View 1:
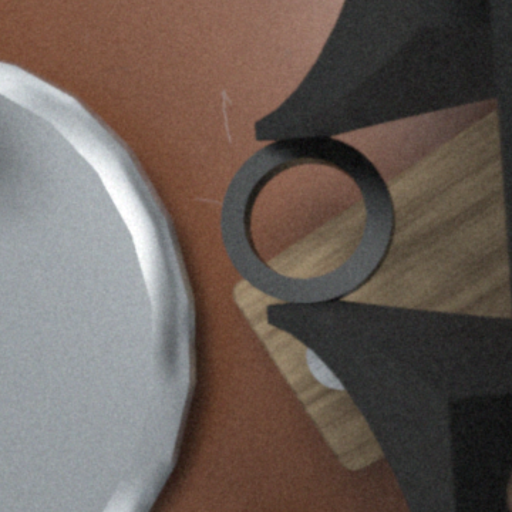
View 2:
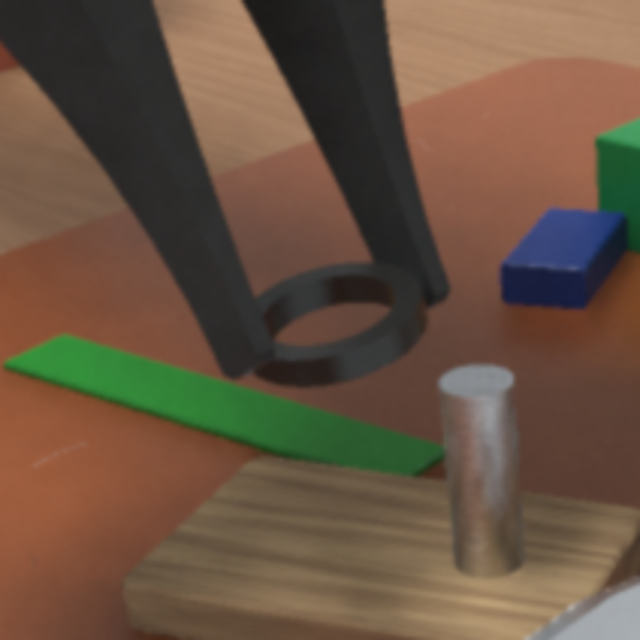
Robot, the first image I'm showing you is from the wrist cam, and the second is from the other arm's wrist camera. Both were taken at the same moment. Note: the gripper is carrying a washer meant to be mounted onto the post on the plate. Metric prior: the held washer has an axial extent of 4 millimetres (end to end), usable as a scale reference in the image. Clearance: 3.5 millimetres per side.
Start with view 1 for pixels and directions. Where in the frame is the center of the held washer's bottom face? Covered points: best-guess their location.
[308, 222]

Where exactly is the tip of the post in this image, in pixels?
[339, 357]

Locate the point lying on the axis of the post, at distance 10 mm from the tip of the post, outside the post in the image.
[329, 367]

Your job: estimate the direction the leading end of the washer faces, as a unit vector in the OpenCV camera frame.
[0.41, 0.16, 0.90]

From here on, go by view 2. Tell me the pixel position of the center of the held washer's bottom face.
[336, 337]

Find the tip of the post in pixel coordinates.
[476, 380]

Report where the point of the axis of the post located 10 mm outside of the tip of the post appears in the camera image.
[471, 314]

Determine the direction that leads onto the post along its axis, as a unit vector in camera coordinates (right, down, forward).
[0.03, 0.87, 0.49]

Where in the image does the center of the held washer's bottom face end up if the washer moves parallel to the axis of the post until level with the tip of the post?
[347, 432]

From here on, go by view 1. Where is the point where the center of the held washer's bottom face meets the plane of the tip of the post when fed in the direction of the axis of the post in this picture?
[324, 220]

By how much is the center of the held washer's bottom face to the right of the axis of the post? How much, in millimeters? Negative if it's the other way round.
-2.4

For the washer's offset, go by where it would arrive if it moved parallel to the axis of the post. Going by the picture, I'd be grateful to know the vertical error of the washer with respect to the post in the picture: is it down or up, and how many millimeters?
Up, 22.0 mm

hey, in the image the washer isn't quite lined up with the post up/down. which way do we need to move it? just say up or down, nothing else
down

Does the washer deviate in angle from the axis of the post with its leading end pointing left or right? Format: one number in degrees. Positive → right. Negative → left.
+1

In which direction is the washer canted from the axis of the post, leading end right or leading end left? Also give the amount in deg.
Right, 1°

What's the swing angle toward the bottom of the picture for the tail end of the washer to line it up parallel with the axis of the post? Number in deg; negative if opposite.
+10

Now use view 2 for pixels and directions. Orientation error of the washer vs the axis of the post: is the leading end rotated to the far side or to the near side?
Far side

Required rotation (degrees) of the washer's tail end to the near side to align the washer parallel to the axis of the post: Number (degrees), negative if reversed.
-5
